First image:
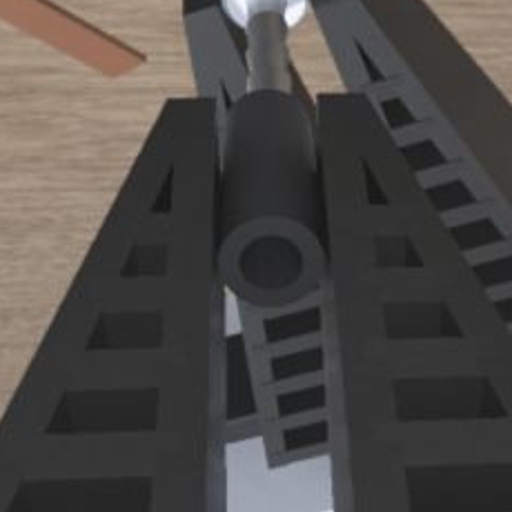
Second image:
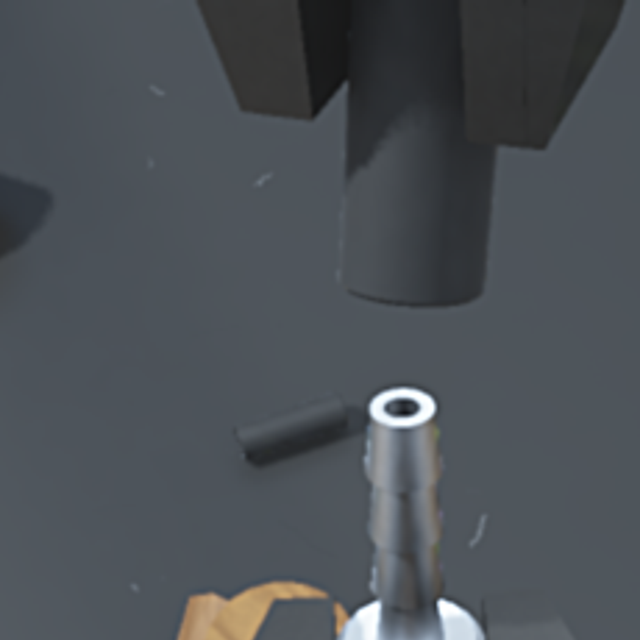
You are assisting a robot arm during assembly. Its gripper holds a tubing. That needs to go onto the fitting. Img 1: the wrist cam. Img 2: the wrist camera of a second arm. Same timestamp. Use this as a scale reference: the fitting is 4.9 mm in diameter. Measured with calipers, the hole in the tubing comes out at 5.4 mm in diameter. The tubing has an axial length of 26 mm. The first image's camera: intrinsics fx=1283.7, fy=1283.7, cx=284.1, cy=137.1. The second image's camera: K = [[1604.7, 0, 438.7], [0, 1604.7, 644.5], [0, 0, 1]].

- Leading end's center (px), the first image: x=267, y=127
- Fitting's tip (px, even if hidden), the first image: x=270, y=110
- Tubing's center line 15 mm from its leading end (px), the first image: x=269, y=197
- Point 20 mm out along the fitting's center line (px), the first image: x=275, y=250
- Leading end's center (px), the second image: x=411, y=289
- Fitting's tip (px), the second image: x=402, y=407
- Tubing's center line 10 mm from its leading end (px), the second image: x=423, y=116
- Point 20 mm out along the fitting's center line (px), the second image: x=391, y=92
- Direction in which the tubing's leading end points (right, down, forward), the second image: [-0.07, 0.89, 0.45]
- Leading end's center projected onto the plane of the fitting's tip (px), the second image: x=414, y=377
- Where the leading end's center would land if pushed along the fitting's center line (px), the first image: x=266, y=87

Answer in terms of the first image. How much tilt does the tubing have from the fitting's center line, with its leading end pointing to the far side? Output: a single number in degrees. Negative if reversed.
17

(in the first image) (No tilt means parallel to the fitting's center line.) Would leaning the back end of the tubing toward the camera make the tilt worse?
Yes

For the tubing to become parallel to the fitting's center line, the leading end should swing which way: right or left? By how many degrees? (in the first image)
0°

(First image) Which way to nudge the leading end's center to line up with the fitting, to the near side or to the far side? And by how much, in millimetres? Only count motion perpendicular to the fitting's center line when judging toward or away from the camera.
3.4 mm to the far side

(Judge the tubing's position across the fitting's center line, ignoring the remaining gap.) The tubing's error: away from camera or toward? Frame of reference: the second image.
Away from the camera.

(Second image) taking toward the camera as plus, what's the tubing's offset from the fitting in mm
-3.3 mm
